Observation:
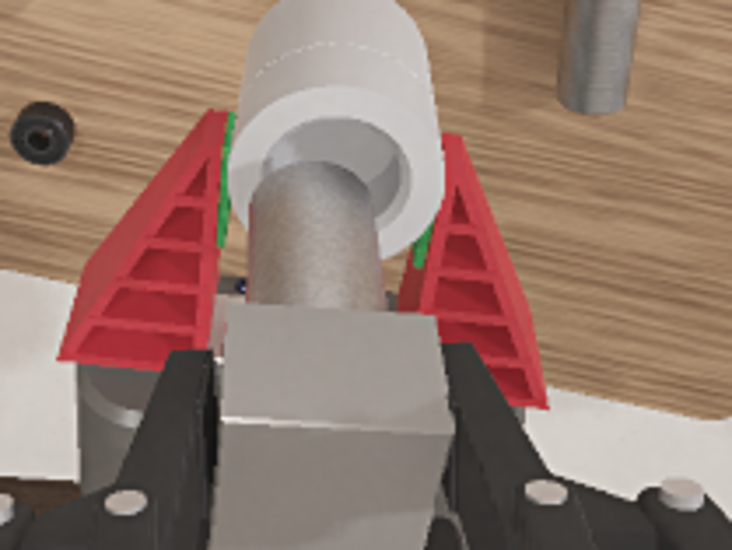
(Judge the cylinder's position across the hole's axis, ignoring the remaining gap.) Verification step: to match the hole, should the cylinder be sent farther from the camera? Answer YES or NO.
NO
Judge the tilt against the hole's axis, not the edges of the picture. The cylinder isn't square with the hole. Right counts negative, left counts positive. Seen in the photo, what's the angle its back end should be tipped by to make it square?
2.9°
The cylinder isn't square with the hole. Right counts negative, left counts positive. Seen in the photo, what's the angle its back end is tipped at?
-2.9°
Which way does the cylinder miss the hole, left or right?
left
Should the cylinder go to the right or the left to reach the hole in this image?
The right
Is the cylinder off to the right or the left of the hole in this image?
The left
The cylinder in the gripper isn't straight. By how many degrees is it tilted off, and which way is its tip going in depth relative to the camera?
2.1°, tip toward the camera
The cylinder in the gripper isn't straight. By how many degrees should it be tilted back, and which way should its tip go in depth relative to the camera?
2.1°, tip away from the camera
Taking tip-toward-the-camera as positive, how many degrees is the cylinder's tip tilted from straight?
2.1 degrees
